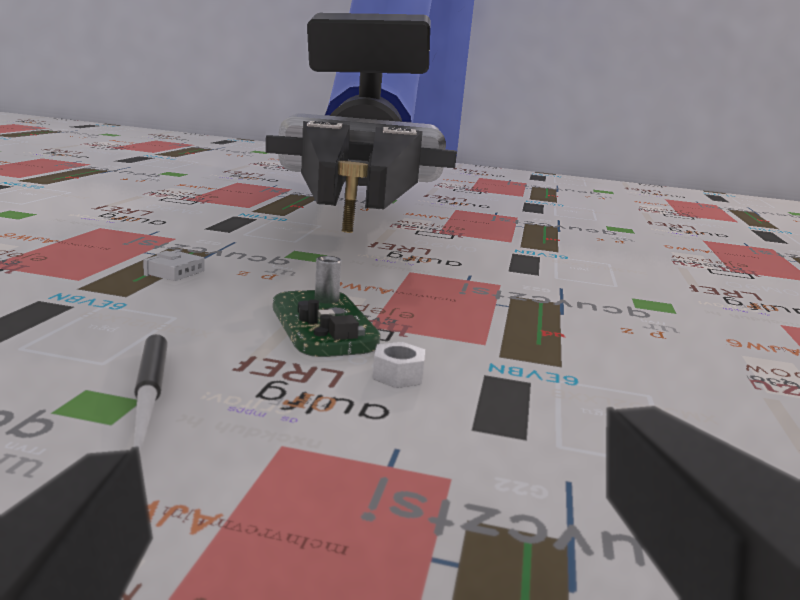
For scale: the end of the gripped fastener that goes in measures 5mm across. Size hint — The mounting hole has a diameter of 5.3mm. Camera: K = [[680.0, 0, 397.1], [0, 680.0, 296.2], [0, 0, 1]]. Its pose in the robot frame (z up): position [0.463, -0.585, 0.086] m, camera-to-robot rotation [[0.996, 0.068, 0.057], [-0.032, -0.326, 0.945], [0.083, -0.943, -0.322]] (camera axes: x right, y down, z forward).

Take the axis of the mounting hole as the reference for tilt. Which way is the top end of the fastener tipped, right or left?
It's tipped right.
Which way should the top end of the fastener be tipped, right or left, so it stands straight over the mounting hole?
It should be tipped left.
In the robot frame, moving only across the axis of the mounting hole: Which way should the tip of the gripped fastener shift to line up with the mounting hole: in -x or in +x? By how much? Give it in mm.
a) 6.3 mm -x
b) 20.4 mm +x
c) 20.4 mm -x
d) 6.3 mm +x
a
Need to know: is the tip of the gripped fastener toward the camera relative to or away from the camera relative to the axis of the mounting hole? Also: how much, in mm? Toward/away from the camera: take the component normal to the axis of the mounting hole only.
Away, 8.7 mm
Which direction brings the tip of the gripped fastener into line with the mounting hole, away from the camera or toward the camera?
Toward
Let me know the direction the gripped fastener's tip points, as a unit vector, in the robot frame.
[-0.03, -0.06, -1.00]
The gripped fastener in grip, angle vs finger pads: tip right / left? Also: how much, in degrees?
Left, 2°
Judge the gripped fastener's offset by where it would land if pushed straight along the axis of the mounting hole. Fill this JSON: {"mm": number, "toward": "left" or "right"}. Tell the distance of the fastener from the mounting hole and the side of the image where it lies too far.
{"mm": 6.7, "toward": "right"}
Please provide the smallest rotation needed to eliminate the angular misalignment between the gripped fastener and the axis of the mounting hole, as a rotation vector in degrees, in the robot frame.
[4, -2, 0]
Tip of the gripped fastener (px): [347, 231]
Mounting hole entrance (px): [328, 259]
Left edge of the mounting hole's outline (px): [322, 258]
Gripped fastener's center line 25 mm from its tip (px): [353, 169]
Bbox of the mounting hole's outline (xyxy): [322, 257, 335, 260]
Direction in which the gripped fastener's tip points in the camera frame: [-0.11, 0.96, 0.26]
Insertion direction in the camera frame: [-0.08, 0.94, 0.32]
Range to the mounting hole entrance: 27.0 cm
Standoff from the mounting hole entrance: 9.4 mm
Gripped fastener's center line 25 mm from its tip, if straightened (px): [351, 169]
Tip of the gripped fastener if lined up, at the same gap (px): [330, 235]
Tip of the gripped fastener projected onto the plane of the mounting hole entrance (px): [345, 254]
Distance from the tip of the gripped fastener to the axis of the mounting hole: 10.9 mm
